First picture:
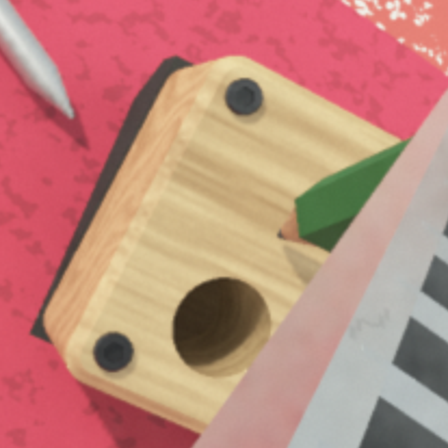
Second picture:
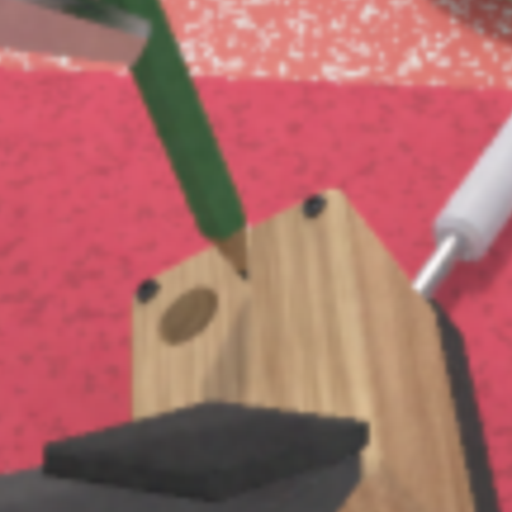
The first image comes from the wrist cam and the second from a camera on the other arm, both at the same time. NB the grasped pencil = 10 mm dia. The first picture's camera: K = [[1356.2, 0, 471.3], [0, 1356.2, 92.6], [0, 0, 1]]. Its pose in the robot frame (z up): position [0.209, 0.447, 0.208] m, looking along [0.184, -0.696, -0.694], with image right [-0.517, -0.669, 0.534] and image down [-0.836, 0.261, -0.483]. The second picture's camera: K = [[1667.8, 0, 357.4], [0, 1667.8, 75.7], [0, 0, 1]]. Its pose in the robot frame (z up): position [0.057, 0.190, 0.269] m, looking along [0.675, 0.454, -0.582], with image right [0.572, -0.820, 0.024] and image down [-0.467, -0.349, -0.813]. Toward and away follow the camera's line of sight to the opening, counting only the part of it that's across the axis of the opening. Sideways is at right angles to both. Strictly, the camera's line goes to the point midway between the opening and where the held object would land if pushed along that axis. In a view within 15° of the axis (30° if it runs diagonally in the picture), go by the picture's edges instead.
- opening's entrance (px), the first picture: (222, 327)
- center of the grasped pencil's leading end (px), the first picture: (280, 235)
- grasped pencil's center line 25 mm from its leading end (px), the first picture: (357, 203)
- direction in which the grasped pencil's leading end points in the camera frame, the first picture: [-0.50, 0.25, 0.83]
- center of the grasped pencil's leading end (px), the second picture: (247, 279)
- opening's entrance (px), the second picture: (187, 315)
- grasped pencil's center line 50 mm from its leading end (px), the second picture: (165, 84)
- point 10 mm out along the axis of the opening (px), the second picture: (158, 284)
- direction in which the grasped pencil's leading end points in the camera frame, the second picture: [0.24, 0.75, 0.62]
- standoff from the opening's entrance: 2.2 mm
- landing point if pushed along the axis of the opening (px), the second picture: (253, 286)
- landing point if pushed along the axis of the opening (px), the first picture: (276, 234)

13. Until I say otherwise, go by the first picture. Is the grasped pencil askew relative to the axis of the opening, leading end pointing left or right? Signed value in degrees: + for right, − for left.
-9

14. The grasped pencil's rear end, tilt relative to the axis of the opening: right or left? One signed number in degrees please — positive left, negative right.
-9

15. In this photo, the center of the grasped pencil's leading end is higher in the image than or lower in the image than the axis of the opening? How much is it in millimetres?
higher, 12.7 mm

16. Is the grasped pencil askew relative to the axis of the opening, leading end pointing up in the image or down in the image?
down

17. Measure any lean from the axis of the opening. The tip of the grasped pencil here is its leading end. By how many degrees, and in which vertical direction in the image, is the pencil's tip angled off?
13° down
